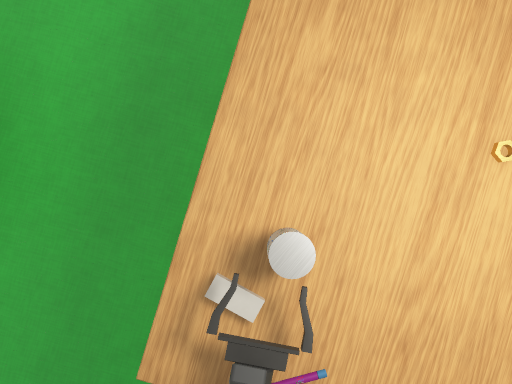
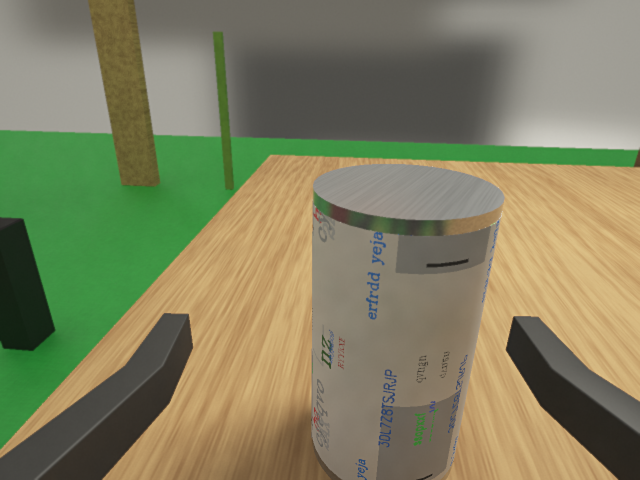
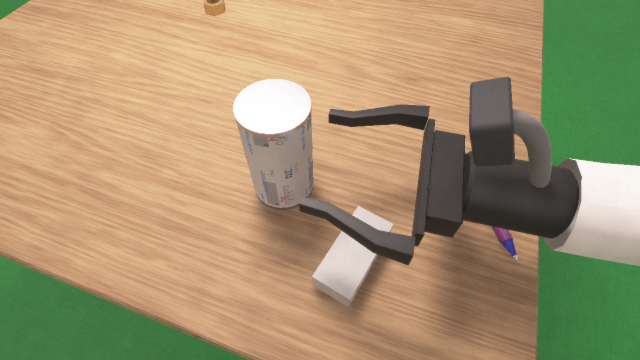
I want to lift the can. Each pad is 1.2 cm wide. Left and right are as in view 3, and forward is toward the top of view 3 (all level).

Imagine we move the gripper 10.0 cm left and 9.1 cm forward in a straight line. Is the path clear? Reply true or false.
false
